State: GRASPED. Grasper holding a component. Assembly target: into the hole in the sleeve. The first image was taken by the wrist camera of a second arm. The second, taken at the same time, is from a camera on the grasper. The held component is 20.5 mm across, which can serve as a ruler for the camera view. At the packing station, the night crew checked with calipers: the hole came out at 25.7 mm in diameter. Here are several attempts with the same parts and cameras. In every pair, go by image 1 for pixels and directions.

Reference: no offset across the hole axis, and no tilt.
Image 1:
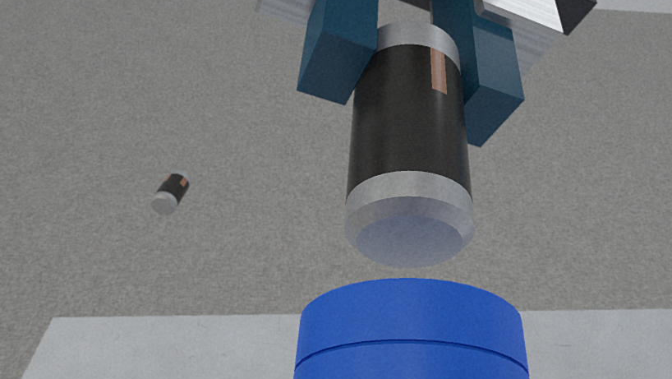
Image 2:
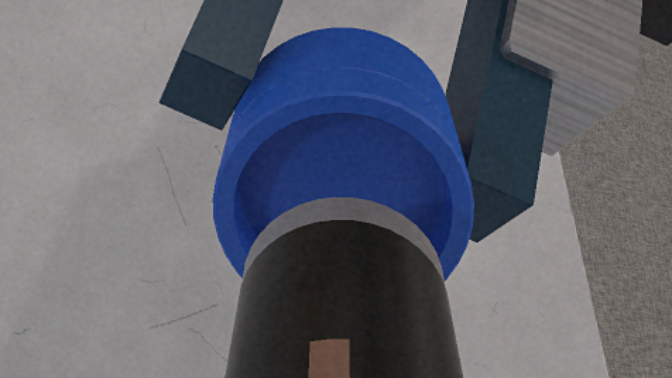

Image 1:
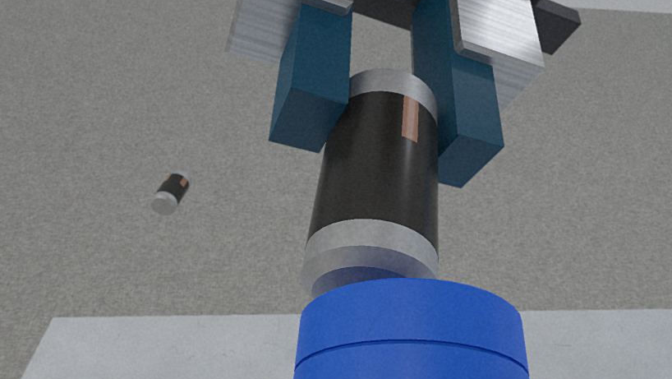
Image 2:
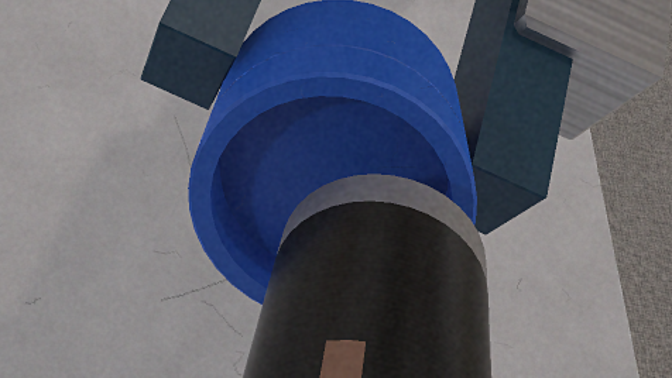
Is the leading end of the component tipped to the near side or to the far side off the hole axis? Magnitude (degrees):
near side, 6°
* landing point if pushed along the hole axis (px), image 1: x=366, y=323
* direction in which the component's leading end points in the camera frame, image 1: [-0.08, 0.74, -0.67]
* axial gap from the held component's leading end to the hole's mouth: 3.9 mm

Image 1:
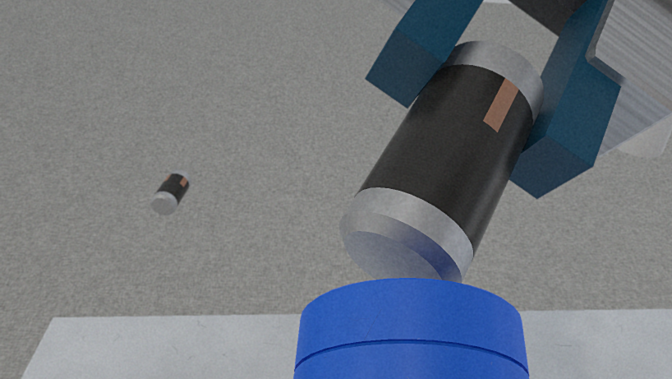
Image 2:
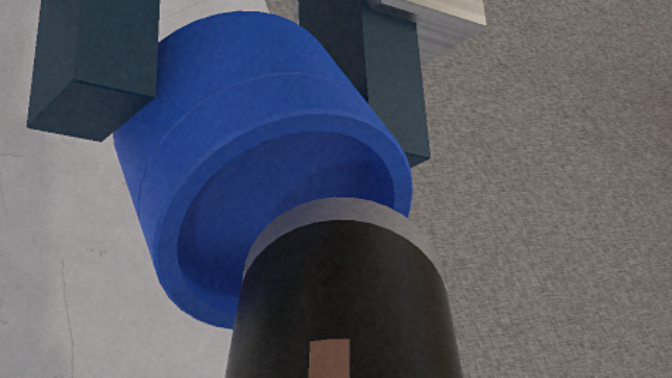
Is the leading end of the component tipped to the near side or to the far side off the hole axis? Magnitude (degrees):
far side, 1°
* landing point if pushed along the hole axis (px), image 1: x=391, y=321
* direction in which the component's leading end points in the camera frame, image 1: [-0.46, 0.73, -0.50]
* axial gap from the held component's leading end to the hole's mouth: 8.6 mm

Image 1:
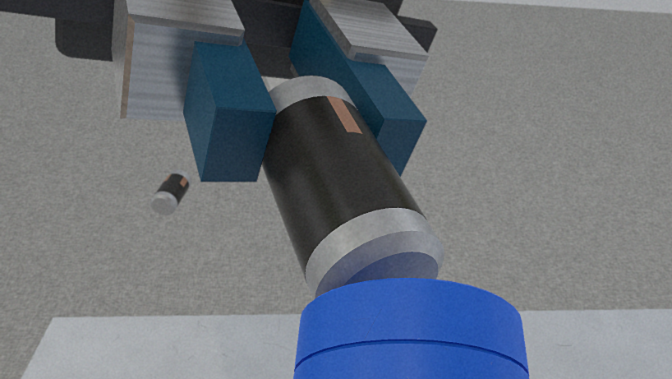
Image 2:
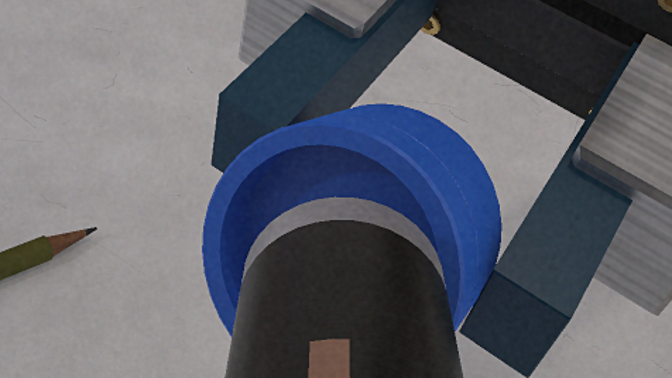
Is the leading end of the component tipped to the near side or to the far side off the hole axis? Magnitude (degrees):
near side, 8°
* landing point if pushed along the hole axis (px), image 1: x=386, y=319
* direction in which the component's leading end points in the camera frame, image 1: [0.37, 0.65, -0.66]
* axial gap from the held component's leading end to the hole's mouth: 4.4 mm
